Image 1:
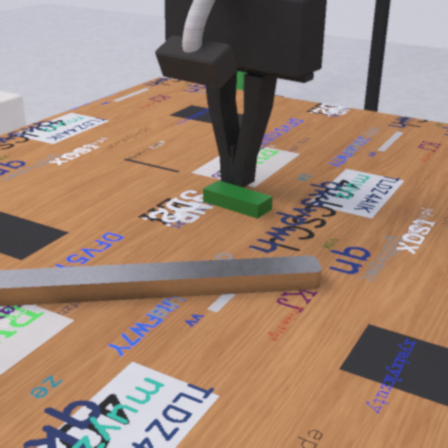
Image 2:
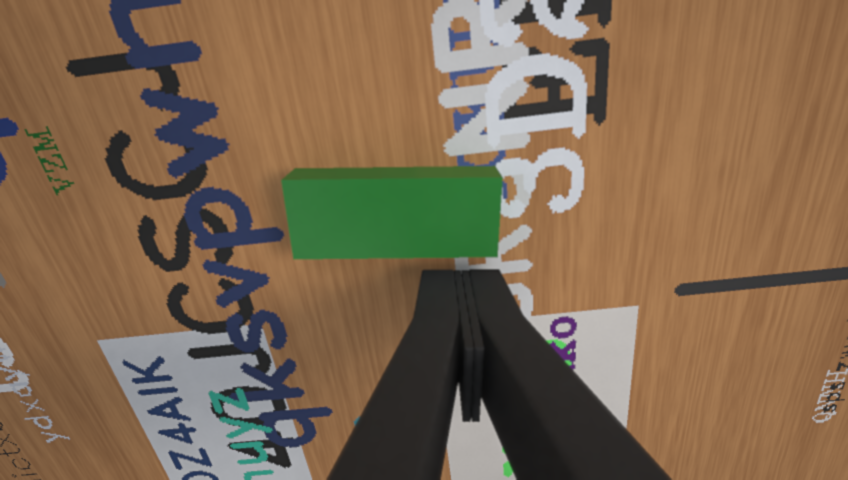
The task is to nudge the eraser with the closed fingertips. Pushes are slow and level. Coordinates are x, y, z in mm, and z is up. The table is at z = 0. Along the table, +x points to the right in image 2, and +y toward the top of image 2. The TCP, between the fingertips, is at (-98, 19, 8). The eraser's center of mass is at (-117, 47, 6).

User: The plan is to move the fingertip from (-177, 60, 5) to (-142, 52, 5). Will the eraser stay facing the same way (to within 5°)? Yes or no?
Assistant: Yes
